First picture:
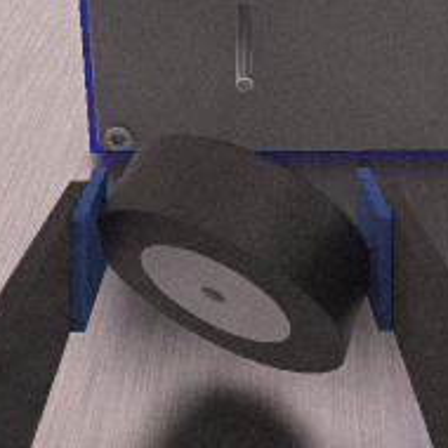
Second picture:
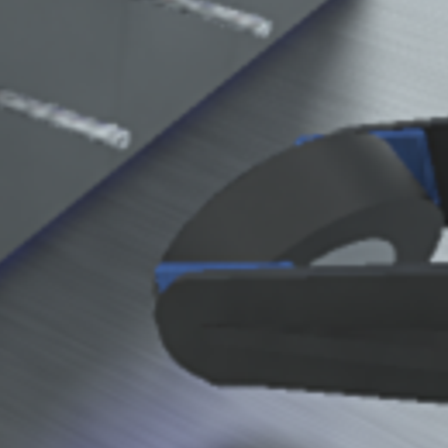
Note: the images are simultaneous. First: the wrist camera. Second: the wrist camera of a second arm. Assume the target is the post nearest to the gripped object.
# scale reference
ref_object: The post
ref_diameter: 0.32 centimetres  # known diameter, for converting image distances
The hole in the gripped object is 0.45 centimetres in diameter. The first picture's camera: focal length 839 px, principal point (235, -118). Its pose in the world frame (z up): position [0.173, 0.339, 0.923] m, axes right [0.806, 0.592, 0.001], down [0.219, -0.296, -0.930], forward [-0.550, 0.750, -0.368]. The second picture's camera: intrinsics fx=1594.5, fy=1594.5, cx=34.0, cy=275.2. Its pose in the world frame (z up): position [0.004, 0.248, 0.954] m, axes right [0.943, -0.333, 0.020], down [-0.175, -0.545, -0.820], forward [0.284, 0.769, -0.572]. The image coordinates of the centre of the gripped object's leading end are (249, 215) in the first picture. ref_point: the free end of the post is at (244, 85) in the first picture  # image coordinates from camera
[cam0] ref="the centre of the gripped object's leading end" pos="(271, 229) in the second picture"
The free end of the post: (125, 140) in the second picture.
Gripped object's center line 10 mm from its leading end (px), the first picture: (224, 270)
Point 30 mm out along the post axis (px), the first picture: (247, 197)
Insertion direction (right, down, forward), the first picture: [0.00, -0.37, 0.93]
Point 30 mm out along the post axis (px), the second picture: (295, 199)
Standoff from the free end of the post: 26 mm
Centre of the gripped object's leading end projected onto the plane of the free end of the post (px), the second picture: (124, 176)
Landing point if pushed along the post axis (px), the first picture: (246, 115)
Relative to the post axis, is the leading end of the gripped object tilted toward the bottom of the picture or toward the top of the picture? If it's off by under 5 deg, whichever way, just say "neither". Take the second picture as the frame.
Up
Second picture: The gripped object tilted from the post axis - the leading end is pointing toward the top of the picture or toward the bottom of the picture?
Up
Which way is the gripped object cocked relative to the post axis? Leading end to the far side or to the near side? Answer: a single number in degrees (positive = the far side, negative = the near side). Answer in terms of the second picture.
10.5
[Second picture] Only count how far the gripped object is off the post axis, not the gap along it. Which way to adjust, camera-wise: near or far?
Near.
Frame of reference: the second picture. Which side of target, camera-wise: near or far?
Far.
